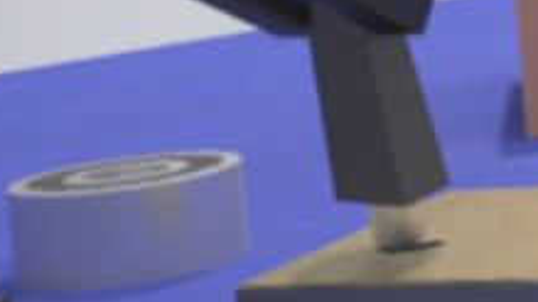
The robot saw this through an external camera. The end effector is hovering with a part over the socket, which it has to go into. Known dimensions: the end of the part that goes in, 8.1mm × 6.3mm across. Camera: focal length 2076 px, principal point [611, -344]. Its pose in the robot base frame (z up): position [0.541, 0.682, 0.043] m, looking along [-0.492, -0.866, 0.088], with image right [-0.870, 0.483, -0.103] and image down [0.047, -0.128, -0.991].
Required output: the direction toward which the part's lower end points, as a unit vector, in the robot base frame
[-0.18, -0.08, -0.98]
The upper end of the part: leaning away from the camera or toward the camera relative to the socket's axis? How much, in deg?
8 deg toward
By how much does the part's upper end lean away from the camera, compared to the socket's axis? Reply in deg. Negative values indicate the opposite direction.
-8
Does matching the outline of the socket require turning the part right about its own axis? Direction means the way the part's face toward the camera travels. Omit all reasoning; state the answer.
Yes
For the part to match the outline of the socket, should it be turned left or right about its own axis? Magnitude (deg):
22 deg right
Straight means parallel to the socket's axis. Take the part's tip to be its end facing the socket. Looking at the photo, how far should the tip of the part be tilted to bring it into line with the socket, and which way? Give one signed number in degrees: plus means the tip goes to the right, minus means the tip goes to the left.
-8°
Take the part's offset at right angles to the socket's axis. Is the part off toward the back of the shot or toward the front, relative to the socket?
Toward the back
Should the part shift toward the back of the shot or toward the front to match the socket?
Toward the front
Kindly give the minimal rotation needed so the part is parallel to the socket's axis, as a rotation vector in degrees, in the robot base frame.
[4, -10, 0]
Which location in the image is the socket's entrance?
[412, 246]
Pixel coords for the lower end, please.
[403, 236]
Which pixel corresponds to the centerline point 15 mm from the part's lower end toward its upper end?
[378, 131]
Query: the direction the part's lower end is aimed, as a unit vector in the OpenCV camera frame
[0.22, 0.97, 0.07]
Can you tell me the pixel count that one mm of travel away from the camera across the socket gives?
1.3
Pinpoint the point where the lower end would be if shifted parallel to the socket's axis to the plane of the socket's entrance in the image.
[403, 243]
